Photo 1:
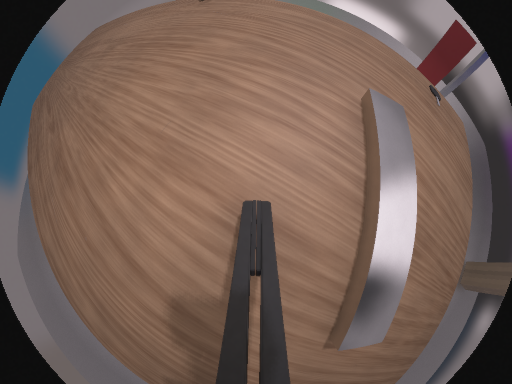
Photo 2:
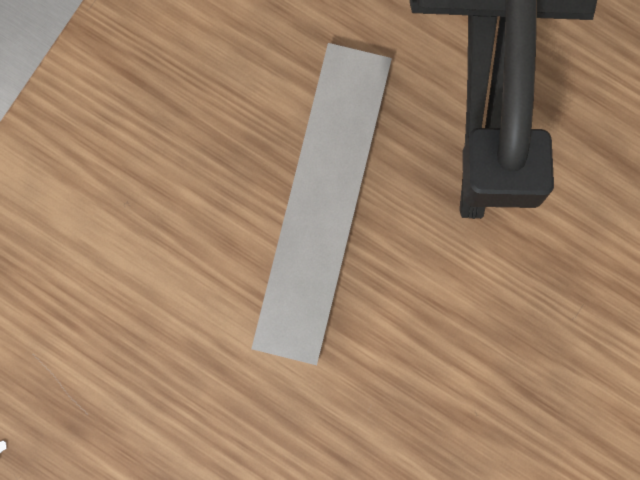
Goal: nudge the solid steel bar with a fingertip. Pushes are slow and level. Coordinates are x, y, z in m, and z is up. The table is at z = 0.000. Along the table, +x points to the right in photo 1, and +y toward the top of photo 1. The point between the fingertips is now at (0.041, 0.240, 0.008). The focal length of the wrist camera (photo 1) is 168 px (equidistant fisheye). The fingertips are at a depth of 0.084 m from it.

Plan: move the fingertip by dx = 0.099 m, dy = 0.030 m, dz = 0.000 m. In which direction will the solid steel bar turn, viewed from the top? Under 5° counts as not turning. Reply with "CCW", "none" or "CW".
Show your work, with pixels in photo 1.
The push goes from (256, 204) to (395, 159).
In photo 1, it goes mostly right.
The center of mass is at (392, 210).
The push's line passes above the center of mass.
Pushing right, above the center of mass, turns it clockwise.
Answer: CW

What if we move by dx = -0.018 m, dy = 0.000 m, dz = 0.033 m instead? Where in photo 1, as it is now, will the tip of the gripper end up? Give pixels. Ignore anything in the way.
(198, 192)

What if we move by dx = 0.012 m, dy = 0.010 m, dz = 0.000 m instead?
(279, 186)

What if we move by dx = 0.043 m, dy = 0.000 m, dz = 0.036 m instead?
(377, 191)

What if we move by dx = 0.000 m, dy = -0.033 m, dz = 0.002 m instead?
(256, 272)
